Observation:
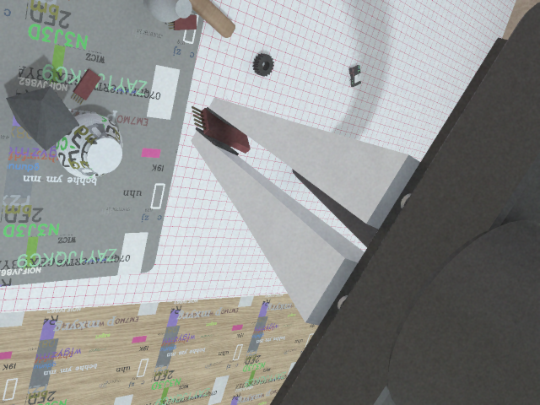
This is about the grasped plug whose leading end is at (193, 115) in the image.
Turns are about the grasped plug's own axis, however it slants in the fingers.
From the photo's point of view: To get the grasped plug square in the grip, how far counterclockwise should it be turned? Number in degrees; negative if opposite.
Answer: +29
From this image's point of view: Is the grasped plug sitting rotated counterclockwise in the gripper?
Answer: no
